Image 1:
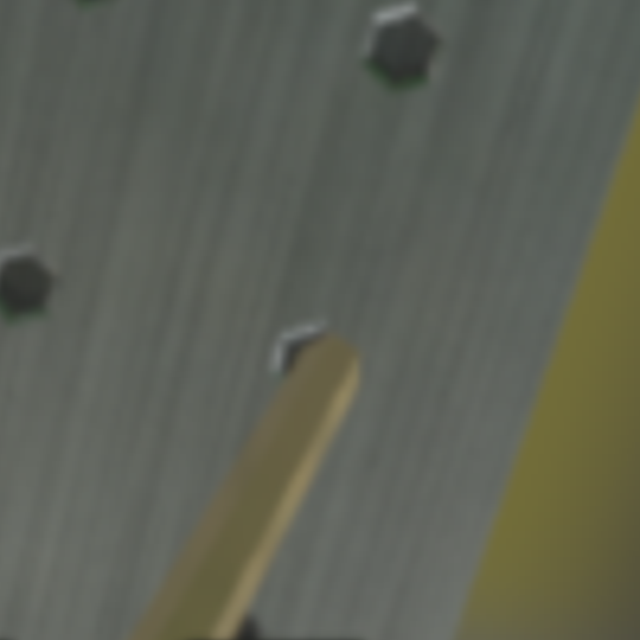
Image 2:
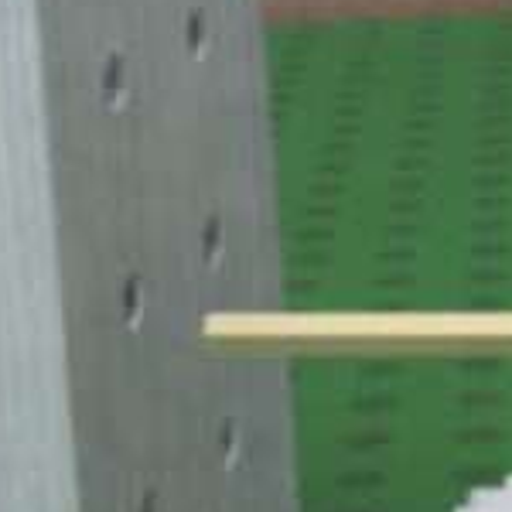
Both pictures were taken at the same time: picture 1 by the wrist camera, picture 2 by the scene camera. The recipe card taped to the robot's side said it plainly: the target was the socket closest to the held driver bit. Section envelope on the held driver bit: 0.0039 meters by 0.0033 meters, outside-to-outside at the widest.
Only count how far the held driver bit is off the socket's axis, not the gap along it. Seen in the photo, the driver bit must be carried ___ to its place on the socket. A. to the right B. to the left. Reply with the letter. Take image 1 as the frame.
B
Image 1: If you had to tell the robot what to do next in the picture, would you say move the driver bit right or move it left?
I'd say move it left.
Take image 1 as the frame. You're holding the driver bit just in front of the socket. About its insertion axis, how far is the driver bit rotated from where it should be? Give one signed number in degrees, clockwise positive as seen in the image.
-13.5°
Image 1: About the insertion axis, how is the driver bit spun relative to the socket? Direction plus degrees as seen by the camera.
CCW 13.5°
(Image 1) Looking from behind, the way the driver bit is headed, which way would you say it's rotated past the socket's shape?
Counterclockwise.
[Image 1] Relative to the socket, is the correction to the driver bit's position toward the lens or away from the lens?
Away from the lens
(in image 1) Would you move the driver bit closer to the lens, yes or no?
No
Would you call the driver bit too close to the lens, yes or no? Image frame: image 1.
Yes
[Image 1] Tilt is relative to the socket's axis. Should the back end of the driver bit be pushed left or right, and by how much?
Right, 7.2°
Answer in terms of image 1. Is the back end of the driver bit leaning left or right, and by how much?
Left, 7.2°
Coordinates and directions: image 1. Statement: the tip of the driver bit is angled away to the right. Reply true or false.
true
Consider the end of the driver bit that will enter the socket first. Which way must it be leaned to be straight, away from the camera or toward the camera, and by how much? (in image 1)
Toward the camera, 1.8°
